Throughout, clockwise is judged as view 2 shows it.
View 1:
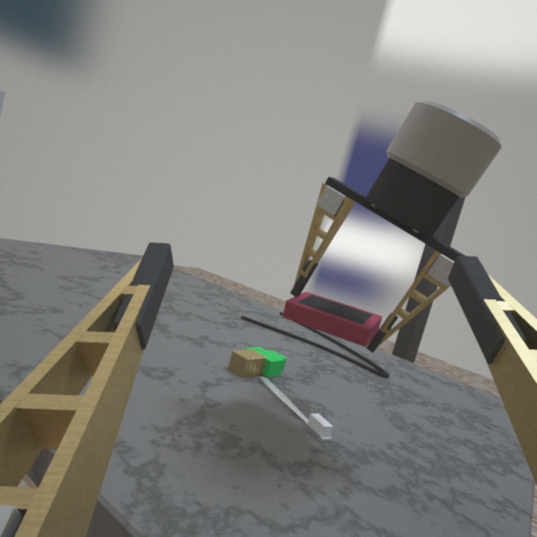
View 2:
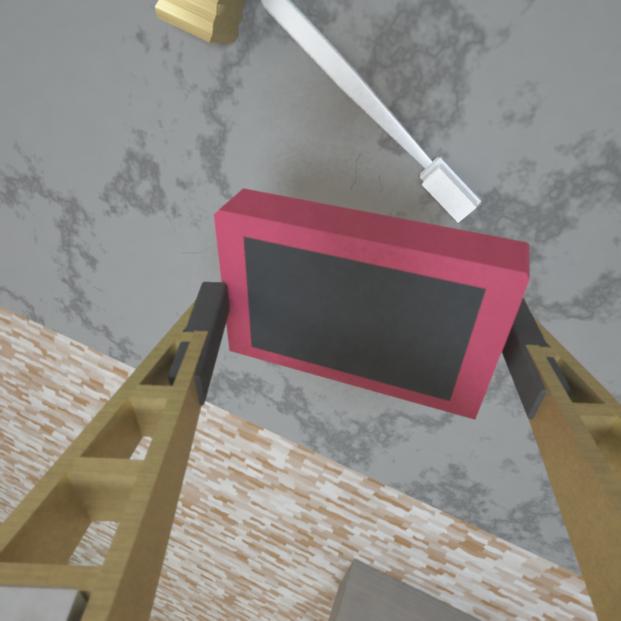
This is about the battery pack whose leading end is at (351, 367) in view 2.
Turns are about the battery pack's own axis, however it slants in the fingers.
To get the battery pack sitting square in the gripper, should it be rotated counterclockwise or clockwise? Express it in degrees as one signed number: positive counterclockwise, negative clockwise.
+17.8
